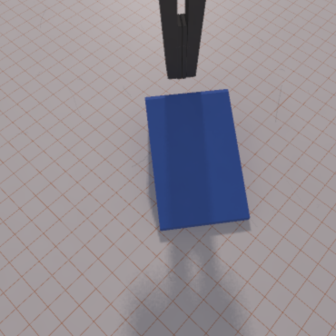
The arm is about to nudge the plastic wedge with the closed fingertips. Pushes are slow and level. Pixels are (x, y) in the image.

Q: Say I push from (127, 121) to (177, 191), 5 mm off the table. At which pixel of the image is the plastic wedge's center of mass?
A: (192, 147)

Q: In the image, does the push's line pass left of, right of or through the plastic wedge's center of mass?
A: Left of it

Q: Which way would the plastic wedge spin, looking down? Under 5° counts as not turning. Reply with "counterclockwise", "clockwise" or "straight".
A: counterclockwise
